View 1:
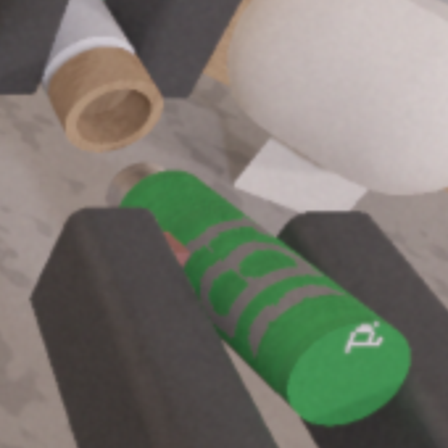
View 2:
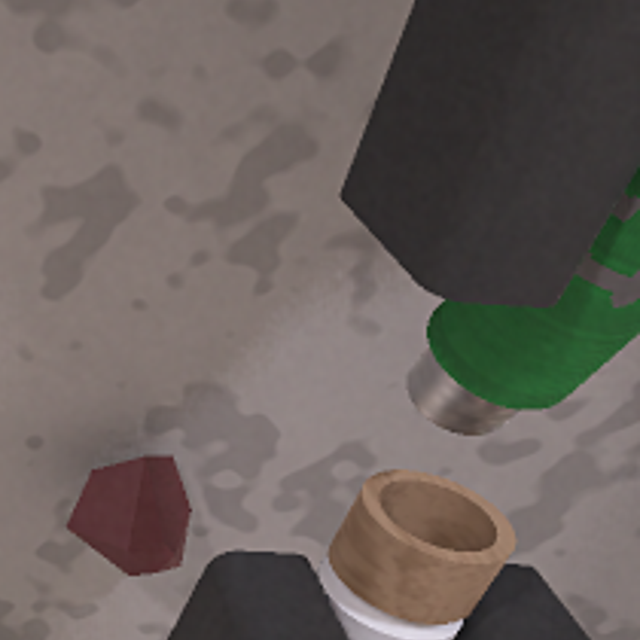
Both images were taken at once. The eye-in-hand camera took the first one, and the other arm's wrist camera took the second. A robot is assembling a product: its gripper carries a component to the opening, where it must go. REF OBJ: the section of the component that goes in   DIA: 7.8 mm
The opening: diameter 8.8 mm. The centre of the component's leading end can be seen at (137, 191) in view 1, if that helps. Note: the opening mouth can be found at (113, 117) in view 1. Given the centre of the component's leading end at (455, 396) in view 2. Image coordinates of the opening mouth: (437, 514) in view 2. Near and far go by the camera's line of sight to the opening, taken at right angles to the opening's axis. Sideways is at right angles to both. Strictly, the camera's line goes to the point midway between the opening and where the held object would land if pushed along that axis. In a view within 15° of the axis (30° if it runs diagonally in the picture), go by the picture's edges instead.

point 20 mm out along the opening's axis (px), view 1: (181, 237)
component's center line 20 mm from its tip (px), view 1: (235, 276)
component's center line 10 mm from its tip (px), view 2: (538, 314)
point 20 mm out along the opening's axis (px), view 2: (570, 299)
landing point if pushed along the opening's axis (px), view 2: (404, 483)
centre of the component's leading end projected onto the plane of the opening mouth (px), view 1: (109, 141)

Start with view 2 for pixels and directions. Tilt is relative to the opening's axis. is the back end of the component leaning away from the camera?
no

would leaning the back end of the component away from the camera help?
yes

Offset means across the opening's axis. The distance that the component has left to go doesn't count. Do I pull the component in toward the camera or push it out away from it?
Pull it in toward the camera, 2.3 mm.

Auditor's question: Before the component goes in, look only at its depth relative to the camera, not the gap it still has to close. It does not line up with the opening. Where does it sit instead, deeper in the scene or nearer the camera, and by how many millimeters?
Deeper in the scene, 2.3 mm

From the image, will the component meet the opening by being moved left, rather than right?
No

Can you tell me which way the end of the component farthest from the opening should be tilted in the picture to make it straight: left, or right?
Left

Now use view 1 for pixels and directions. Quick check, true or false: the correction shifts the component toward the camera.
True
